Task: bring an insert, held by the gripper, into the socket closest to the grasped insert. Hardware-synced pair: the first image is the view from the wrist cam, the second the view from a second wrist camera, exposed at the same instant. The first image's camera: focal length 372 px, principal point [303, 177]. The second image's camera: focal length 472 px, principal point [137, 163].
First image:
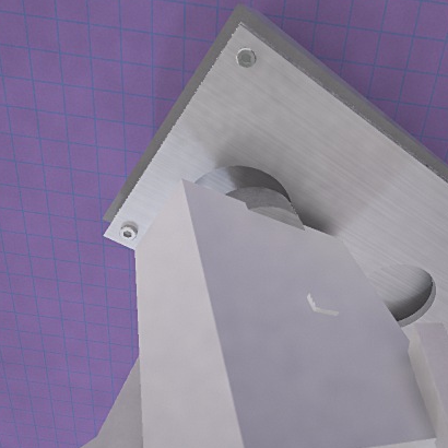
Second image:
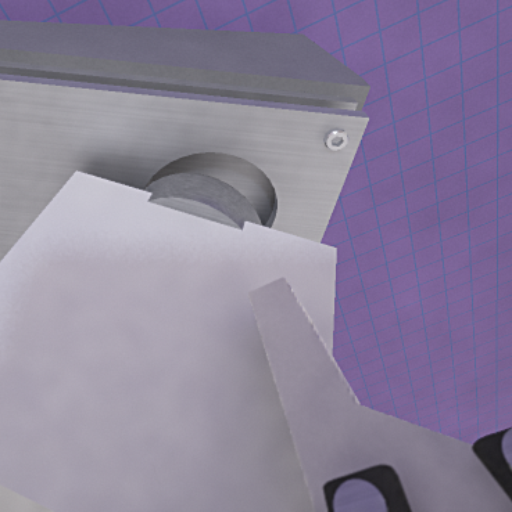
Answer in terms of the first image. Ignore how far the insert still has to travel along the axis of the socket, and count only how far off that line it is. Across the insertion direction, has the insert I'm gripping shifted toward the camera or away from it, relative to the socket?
It has shifted away from the camera.
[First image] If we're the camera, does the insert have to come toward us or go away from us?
toward us
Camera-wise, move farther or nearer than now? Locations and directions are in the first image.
Nearer
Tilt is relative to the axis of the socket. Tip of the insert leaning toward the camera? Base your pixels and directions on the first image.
Yes
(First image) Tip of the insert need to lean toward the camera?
No
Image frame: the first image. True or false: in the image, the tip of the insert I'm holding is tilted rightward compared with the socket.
False
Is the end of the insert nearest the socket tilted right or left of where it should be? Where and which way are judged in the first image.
left
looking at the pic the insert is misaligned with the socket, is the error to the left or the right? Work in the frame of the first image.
to the right
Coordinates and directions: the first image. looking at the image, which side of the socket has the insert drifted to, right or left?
right
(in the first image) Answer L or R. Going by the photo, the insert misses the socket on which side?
R
